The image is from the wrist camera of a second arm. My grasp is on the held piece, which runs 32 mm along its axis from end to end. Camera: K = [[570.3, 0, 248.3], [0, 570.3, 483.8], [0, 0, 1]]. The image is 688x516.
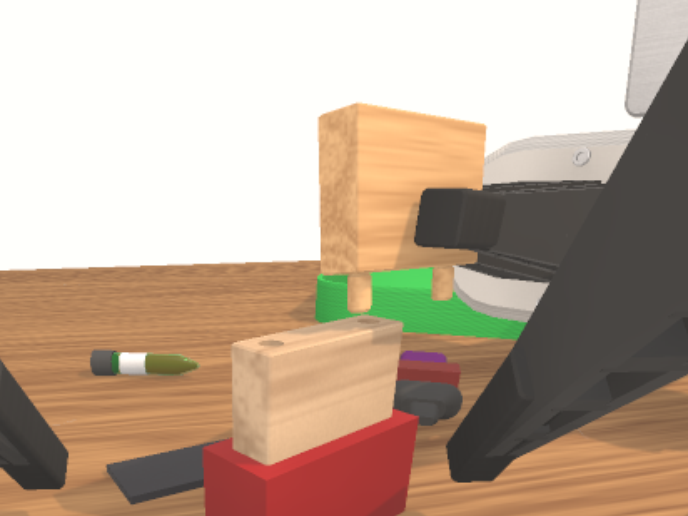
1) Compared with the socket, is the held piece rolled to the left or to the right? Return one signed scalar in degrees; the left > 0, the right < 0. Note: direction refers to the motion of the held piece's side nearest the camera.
2
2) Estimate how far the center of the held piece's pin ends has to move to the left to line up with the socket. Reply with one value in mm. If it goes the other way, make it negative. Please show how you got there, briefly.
Lower end at x=403, y=305, socket at x=323, y=331
Gap along the axis ≈ 2.7 mm
Pushed straight in, it lands at x=401, y=319
Its miss has a component of 76.6 px to the right
Scale that way ≈ 5.19 px/mm
Offset = 76.6 / 5.19 = 14.8 mm
Answer: 14.8
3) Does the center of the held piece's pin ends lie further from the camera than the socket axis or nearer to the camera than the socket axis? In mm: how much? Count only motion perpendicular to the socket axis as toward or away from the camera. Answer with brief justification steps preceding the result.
Lower end at x=403, y=305, socket at x=323, y=331
Gap along the axis ≈ 2.7 mm
Pushed straight in, it lands at x=401, y=319
Its miss has a component of 15.6 px further from the camera
Scale that way ≈ 1.13 px/mm
Offset = 15.6 / 1.13 = 13.8 mm
Answer: further, 13.8 mm
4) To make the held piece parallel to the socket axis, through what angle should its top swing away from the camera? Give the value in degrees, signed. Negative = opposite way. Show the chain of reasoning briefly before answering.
If it were straight, the held piece would be seen about 80° from end-on
It's seen about 86° from end-on
Its top leans 86 - 80 = 6° further from the camera, so its lower end points nearer to the camera
Answer: -6
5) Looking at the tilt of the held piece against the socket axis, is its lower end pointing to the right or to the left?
right
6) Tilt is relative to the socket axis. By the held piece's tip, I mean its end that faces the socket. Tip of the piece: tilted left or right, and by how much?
Right by 5°
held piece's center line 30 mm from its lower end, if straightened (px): x=424, y=131
